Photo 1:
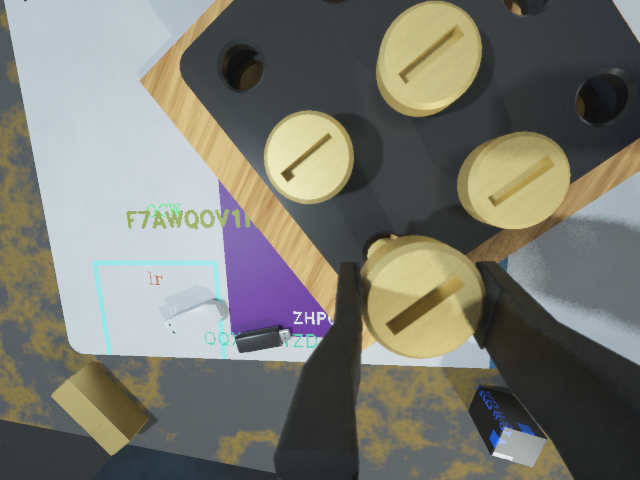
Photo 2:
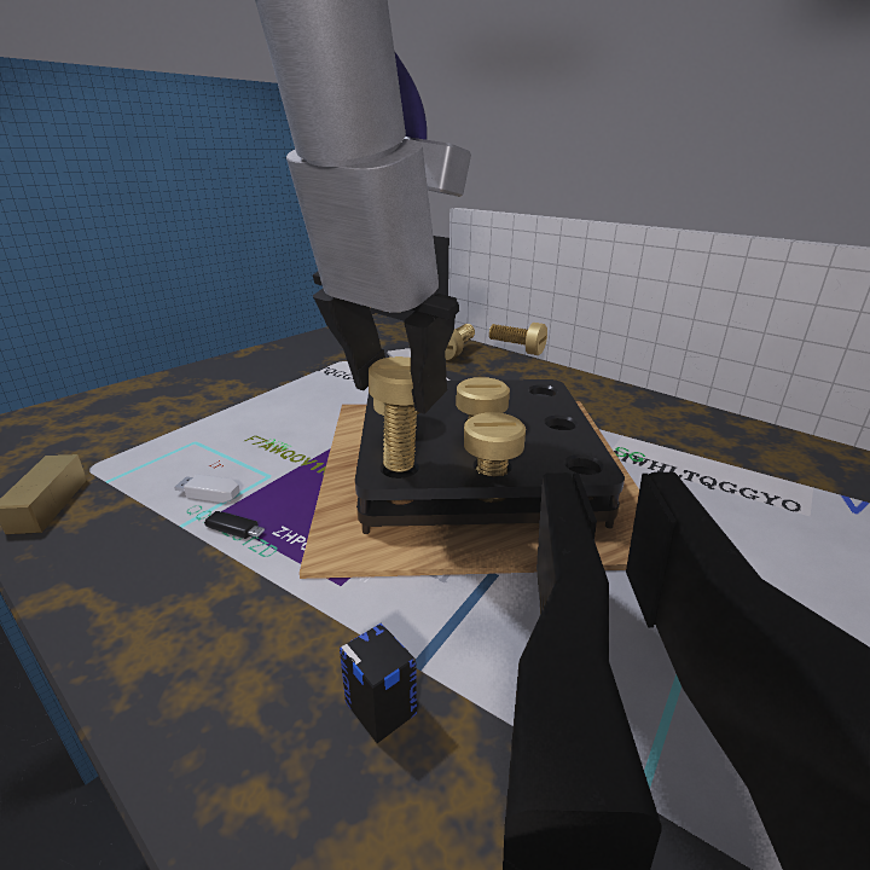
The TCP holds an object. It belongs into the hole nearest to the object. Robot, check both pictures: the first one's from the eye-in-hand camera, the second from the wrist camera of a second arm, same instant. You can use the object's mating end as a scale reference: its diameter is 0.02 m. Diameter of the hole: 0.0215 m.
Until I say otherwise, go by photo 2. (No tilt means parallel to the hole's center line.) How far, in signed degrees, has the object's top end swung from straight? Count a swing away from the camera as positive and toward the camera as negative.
-2°

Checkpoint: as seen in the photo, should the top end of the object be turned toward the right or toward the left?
left

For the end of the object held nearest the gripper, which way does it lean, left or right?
right
